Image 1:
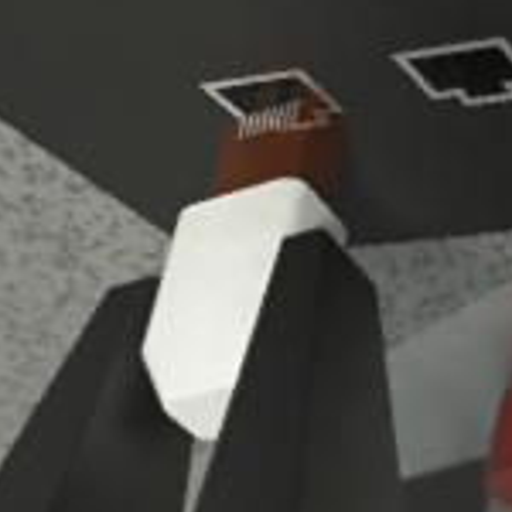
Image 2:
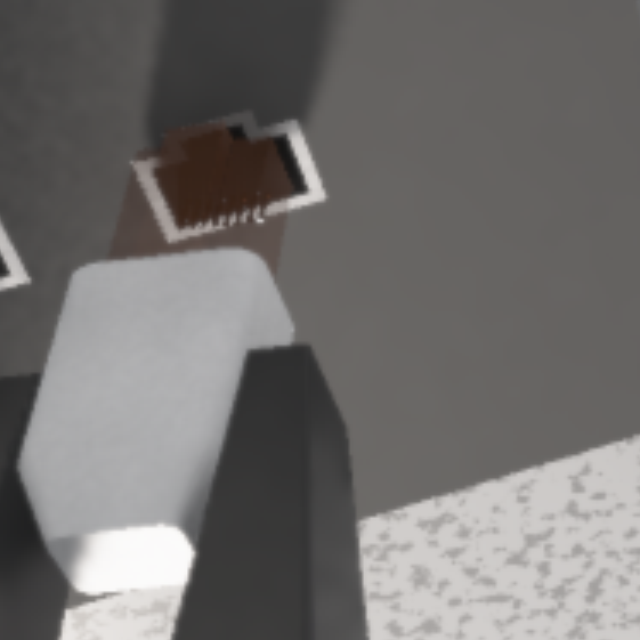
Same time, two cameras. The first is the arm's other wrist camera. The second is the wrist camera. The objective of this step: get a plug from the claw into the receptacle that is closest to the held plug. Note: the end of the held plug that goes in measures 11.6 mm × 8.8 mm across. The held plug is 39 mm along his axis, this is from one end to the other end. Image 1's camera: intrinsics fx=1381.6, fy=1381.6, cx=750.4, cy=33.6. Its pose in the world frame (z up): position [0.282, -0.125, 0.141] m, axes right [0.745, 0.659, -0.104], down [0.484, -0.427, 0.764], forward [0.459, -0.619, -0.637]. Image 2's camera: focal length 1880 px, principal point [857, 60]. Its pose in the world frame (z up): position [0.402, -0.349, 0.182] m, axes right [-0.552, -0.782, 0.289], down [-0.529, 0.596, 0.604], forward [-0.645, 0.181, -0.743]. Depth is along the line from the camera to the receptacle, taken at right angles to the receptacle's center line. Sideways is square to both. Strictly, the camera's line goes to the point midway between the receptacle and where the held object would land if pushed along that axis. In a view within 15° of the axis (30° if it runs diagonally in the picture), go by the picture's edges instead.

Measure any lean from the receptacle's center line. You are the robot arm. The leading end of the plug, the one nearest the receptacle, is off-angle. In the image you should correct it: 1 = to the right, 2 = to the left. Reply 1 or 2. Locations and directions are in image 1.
1
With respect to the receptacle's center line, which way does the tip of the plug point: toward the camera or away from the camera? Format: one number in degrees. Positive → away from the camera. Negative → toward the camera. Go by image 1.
+14
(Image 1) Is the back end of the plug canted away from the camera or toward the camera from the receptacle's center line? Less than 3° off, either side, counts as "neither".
Toward
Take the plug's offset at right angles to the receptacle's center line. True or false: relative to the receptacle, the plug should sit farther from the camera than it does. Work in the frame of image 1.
False
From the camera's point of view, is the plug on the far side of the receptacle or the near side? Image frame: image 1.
The far side
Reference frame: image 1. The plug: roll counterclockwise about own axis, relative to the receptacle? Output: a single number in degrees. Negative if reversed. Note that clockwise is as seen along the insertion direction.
-2
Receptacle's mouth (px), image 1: [272, 97]
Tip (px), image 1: [286, 123]
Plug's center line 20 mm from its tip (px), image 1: [257, 256]
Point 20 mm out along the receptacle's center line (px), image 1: [223, 249]
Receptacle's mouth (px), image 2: [231, 181]
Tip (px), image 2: [216, 167]
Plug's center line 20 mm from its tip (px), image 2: [175, 348]
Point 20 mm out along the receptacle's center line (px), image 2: [235, 326]
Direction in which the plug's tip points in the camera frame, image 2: [-0.08, -0.68, 0.73]
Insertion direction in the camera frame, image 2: [-0.28, -0.54, 0.80]
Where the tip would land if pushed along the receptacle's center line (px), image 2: [216, 155]
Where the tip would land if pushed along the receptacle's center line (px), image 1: [290, 111]
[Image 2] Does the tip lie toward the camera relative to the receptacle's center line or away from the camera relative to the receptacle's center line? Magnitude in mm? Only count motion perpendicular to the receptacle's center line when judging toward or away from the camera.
3 mm toward
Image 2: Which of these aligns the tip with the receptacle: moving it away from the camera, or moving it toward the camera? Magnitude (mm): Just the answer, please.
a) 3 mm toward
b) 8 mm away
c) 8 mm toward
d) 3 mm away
d
